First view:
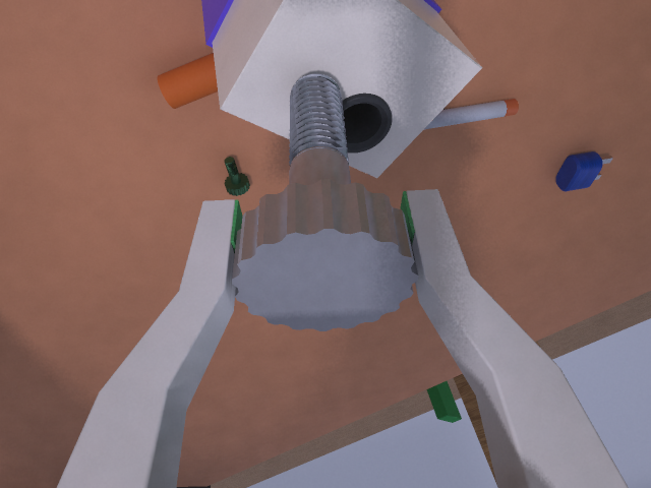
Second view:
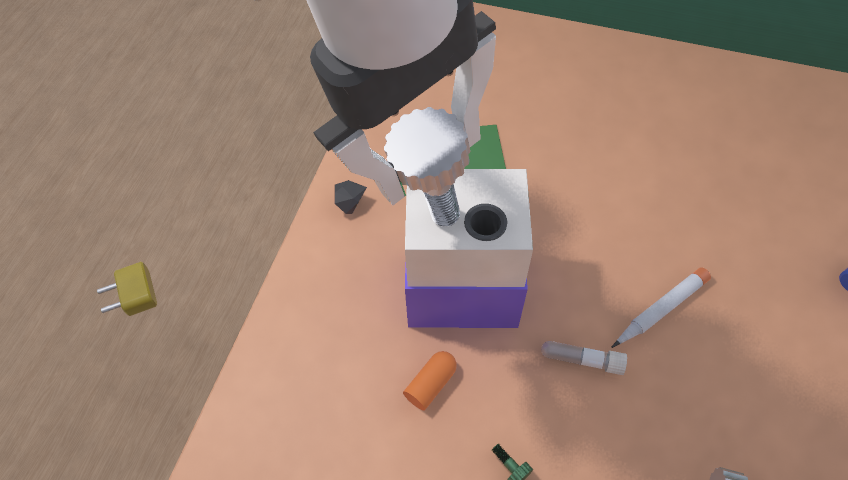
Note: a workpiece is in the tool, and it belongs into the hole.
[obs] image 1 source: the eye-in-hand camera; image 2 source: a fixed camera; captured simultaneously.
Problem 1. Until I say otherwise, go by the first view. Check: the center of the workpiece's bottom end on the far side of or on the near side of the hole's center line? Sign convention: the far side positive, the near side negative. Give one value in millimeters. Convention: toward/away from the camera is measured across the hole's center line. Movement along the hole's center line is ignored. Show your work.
The first view: tip at (315,95), hole at (359,127)
The second view: tip at (446,214), hole at (485,220)
Let g be the gap along the axis, d the offset away from the first view's camera, and s the offset to the right in the first view
s ≈ -11.9 mm
In the first view it looks -18.0 mm out along the axis: 0.65 g + 0.76 d + 0.04 s = -18.0
In the second view it looks 1.4 mm out along the axis: 0.55 g - 0.38 d + 0.74 s = 1.4
Solving: g = 1.7 mm, d = -24.5 mm
=> -24.5

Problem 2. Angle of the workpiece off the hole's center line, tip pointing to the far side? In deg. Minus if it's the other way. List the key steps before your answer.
Tip at (315,95)
50 mm back along its center line: (320,186)
If it were straight, that would be at (347,184)
The difference has a component of 7.3 px to the near side
At about 2.22 px/mm, that's 7.3 / 2.22 = 3.3 mm
Its back end leans asin(3.3 / 50) = 4° that way, so its tip points to the far side
=> 4

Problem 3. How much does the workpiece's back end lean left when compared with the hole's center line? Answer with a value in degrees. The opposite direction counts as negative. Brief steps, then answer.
Tip at (315,95)
50 mm back along its center line: (320,186)
If it were straight, that would be at (347,184)
The difference has a component of 25.2 px left
At about 3.16 px/mm, that's 25.2 / 3.16 = 8.0 mm
Its back end leans asin(8.0 / 50) = 9° that way, so its tip points right
=> 9

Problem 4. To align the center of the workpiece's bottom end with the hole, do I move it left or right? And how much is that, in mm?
right, 11.9 mm
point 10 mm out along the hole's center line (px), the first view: (366,141)
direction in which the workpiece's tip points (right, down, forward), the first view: [-0.04, -0.78, 0.62]
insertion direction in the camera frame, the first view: [-0.21, -0.77, 0.60]
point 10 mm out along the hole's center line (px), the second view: (486,212)
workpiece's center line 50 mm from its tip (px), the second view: (435,176)
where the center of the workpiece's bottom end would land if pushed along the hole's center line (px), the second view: (445,215)
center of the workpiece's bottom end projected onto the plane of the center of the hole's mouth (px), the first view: (314,92)

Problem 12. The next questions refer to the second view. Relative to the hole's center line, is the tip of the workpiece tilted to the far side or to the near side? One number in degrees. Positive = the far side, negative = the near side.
6

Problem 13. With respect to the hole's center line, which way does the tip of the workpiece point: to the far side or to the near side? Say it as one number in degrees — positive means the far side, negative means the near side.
6
